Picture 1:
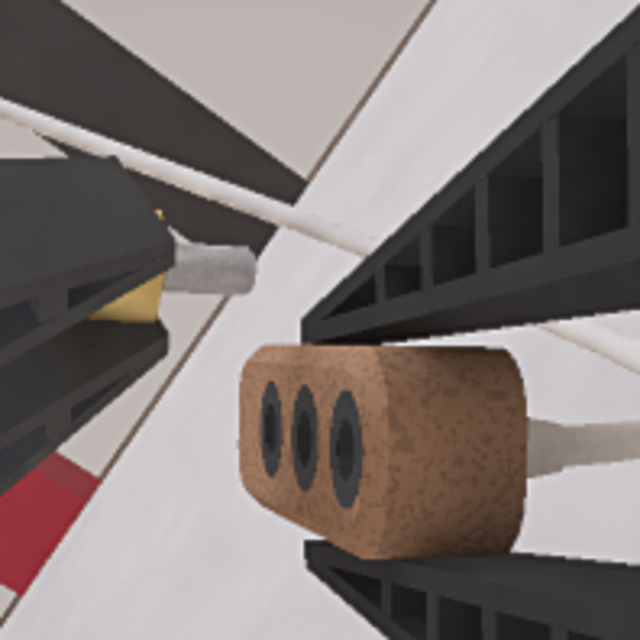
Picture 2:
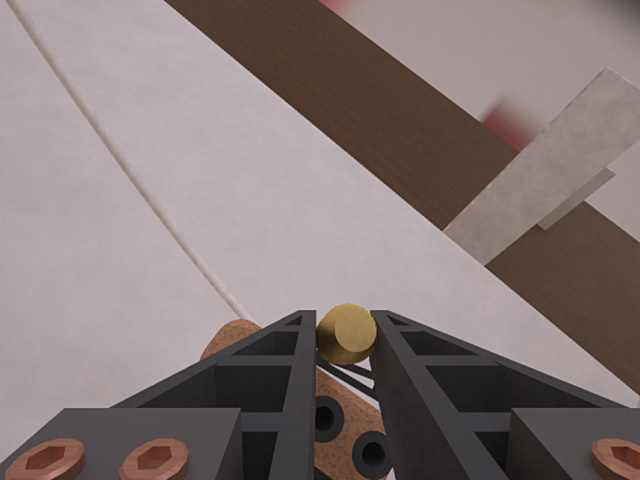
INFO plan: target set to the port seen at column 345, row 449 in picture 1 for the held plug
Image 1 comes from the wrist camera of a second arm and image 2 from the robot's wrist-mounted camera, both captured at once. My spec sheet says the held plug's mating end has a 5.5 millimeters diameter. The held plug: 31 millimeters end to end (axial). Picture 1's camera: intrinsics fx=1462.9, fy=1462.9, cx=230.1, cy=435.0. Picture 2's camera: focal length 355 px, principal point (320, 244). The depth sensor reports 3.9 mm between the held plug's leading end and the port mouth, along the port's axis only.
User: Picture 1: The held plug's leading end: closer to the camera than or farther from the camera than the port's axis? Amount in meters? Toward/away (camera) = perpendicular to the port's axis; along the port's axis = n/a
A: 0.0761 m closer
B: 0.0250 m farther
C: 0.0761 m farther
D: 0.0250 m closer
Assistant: B
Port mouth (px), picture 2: (373, 454)
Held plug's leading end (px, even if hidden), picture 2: (333, 340)
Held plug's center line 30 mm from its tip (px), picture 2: (354, 330)
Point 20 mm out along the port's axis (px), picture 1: (141, 451)
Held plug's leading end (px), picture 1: (252, 272)
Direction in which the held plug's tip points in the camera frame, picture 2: [-0.10, 0.32, 0.94]
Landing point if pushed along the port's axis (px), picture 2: (331, 340)
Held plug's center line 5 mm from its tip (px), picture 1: (209, 269)

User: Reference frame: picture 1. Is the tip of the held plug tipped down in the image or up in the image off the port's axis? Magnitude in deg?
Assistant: Down, 2.4 degrees
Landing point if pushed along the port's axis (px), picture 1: (286, 272)
